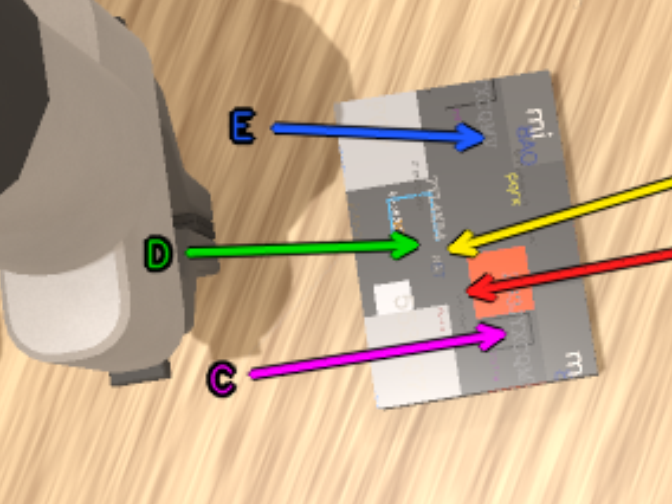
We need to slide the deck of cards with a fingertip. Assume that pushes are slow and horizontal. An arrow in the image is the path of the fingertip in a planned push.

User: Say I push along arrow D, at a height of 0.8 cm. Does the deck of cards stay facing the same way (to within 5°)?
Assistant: Yes.
